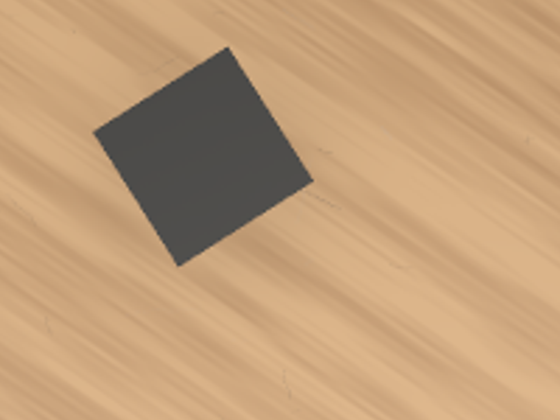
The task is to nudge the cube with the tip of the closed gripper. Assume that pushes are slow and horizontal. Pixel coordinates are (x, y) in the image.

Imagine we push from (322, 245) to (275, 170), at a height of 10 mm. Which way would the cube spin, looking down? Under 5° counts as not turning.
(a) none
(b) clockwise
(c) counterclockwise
c
